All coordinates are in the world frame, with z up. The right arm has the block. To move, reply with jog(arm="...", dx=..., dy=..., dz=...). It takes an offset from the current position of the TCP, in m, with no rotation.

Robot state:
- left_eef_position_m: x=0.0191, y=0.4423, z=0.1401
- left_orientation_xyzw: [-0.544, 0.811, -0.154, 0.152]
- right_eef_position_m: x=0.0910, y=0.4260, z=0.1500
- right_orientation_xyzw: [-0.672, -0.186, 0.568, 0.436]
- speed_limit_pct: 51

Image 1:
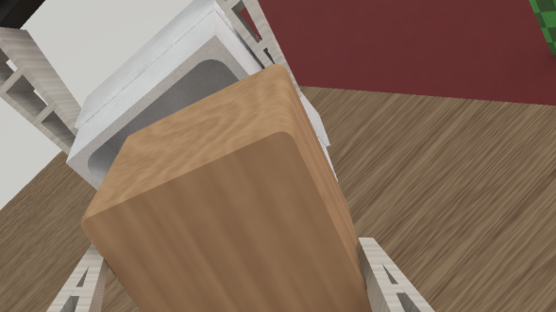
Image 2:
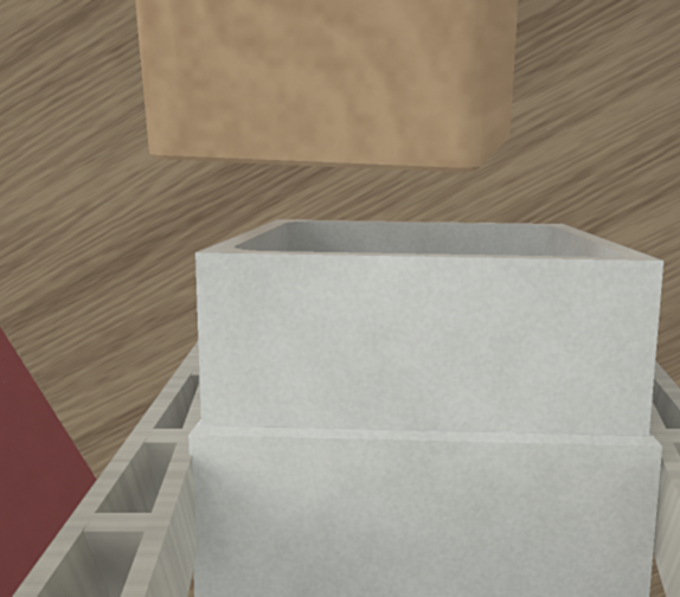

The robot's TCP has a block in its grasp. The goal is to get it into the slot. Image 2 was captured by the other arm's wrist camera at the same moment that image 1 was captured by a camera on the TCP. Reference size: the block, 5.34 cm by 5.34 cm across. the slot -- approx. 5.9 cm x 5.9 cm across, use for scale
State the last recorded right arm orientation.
[-0.672, -0.186, 0.568, 0.436]
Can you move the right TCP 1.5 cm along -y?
jog(arm="right", dx=0.0000, dy=-0.0150, dz=0.0000)
